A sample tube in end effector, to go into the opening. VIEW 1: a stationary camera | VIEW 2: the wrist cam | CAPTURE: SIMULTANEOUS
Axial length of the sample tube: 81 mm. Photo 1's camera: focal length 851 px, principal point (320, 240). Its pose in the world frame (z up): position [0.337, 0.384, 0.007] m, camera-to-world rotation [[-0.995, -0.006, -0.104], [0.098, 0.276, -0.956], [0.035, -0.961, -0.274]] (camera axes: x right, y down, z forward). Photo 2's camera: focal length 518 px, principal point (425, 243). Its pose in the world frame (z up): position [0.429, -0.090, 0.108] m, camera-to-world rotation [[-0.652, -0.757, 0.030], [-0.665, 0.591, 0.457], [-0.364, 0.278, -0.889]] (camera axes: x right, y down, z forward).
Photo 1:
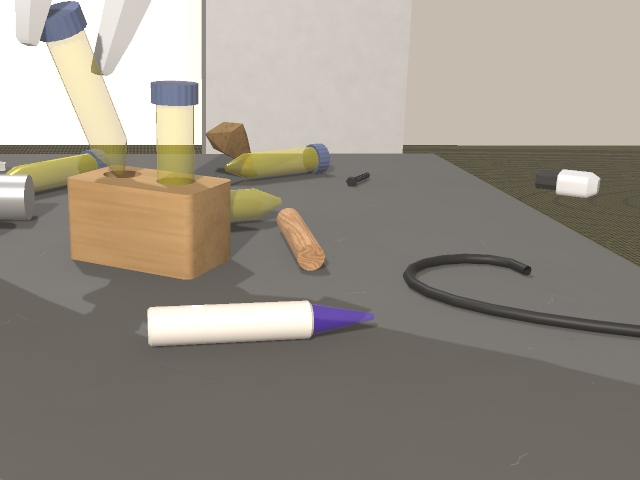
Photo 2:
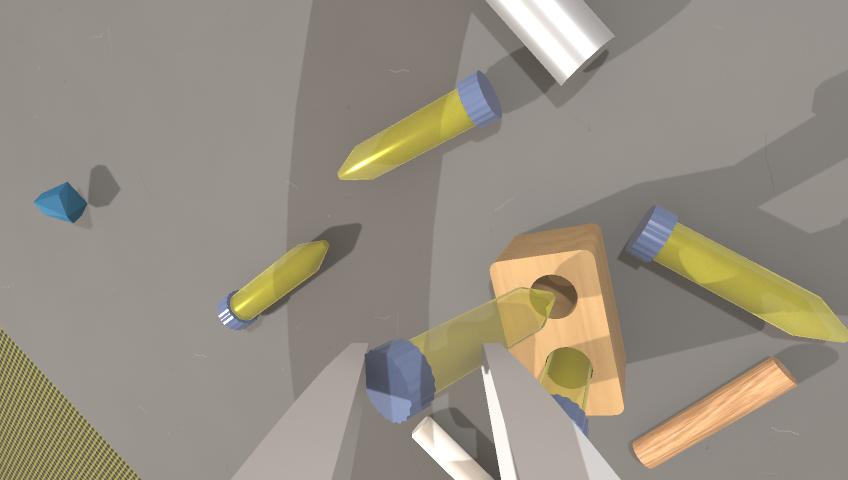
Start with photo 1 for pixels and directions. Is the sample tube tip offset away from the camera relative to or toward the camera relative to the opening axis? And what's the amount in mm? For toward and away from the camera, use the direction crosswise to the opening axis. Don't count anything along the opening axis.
toward, 0.3 mm
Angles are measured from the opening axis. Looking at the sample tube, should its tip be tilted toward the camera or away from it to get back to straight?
toward
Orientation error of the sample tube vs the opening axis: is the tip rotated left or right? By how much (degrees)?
right, 18°
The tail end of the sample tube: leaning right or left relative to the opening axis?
left
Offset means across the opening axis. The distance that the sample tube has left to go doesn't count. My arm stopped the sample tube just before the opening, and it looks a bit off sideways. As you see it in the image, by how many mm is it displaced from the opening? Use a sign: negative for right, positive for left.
+0.9 mm
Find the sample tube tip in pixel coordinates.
(120, 172)
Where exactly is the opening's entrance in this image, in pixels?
(122, 174)
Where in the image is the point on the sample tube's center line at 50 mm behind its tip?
(81, 77)
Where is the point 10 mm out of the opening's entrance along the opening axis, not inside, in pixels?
(121, 153)
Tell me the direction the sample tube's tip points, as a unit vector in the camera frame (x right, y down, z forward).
[0.21, 0.79, 0.58]
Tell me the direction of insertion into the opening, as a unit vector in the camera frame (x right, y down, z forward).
[-0.03, 0.96, 0.27]
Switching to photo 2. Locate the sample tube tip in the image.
(550, 297)
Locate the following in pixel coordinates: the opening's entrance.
(553, 297)
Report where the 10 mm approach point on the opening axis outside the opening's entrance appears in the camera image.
(549, 307)
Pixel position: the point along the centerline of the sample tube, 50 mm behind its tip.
(460, 345)
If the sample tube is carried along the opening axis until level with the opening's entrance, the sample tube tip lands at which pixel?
(550, 296)
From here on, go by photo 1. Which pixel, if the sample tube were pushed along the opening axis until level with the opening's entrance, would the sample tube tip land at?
(120, 174)
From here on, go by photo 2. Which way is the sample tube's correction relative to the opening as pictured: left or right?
Right
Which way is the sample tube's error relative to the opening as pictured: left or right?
Left
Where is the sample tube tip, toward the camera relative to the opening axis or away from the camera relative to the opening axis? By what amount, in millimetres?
toward, 0.1 mm
